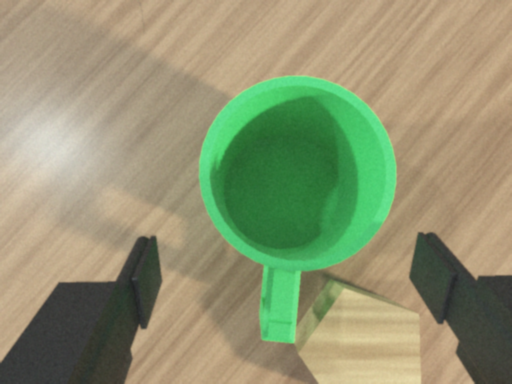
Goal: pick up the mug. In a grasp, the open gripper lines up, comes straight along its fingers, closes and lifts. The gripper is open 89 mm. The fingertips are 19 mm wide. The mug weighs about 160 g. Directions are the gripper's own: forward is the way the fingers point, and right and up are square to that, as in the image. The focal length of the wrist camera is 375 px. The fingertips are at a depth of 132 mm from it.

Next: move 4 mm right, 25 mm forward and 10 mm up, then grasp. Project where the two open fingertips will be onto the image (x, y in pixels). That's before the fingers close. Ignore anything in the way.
(181, 201) and (402, 198)

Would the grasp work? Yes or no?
Yes

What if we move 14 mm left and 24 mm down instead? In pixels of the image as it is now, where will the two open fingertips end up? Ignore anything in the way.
(128, 312) and (364, 308)

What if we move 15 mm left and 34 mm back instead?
(76, 333) and (408, 327)

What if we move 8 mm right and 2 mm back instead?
(181, 262) and (437, 258)

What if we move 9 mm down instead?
(162, 278) and (408, 275)
